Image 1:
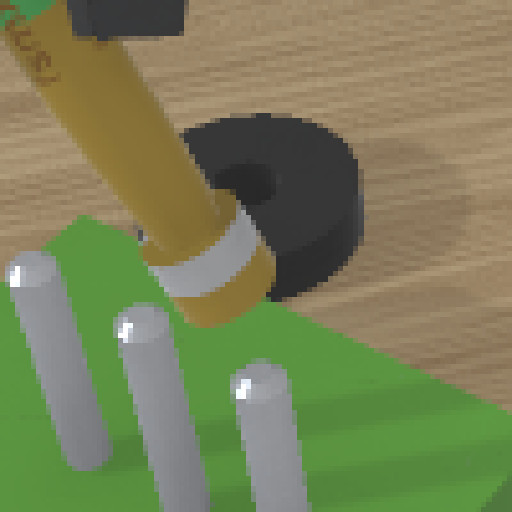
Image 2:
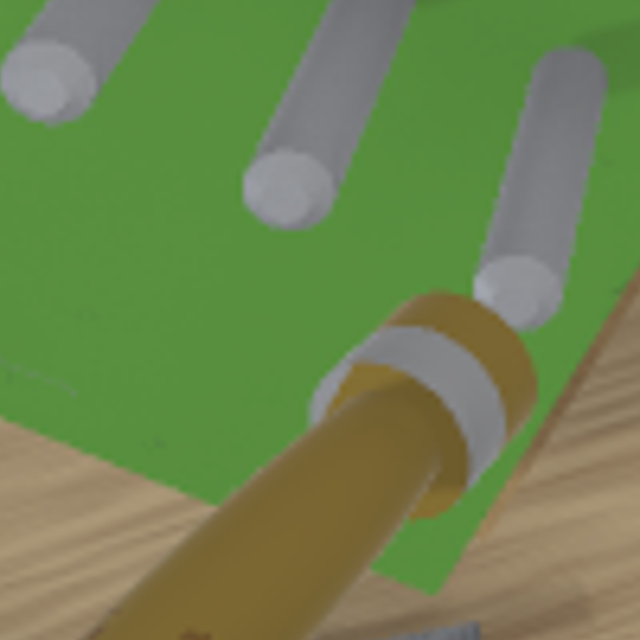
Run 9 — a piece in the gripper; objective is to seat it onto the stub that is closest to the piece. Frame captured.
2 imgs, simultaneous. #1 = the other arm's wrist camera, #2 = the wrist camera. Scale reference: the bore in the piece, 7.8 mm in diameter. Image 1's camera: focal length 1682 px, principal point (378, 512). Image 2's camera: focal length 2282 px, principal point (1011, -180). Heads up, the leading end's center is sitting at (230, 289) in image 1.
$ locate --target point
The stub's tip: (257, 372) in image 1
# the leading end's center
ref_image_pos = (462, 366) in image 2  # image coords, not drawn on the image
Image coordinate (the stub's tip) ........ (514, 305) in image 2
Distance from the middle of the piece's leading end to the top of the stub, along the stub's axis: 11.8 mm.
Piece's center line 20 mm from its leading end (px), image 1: (144, 163)
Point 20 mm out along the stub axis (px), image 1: (235, 250)
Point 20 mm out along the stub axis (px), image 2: (476, 458)
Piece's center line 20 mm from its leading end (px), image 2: (309, 524)
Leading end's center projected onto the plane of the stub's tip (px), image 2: (485, 280)
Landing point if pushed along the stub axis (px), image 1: (243, 358)
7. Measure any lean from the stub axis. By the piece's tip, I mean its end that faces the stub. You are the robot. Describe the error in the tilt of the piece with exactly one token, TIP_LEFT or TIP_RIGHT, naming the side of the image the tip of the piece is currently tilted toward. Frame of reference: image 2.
TIP_RIGHT
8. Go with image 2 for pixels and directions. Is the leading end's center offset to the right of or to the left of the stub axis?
Left
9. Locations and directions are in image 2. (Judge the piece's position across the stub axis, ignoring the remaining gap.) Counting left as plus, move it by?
-3 mm
